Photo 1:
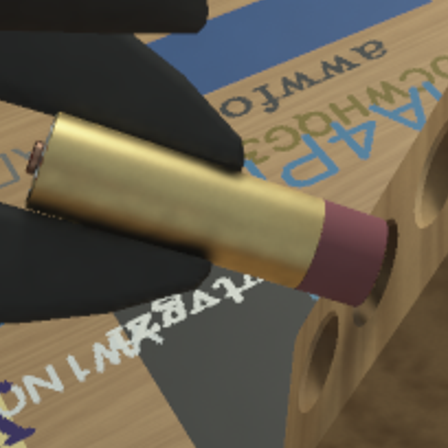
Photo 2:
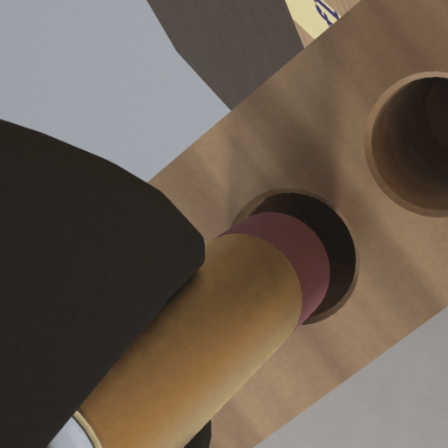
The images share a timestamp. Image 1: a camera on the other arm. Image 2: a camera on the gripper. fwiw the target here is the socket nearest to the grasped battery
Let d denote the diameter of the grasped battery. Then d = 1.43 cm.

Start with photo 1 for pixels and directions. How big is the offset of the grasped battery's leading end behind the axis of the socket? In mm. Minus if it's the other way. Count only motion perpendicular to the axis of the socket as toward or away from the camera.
-1.5
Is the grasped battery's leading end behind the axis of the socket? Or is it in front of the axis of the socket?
in front
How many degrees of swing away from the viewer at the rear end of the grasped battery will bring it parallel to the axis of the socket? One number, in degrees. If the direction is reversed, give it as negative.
0.0
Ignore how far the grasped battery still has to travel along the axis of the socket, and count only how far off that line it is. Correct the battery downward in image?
Yes
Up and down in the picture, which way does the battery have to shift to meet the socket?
Down
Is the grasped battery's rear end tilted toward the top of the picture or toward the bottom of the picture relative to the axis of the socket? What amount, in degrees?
0.0 deg
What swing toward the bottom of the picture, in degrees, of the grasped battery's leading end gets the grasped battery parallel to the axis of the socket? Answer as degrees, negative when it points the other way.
0.0
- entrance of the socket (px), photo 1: [374, 272]
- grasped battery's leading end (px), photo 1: [371, 263]
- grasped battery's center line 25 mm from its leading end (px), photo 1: [213, 213]
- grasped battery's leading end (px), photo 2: [276, 267]
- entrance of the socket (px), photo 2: [292, 257]
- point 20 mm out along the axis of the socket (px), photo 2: [224, 312]
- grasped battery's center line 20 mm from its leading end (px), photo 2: [205, 324]
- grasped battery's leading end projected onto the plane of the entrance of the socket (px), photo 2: [280, 263]
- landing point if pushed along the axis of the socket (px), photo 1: [379, 266]
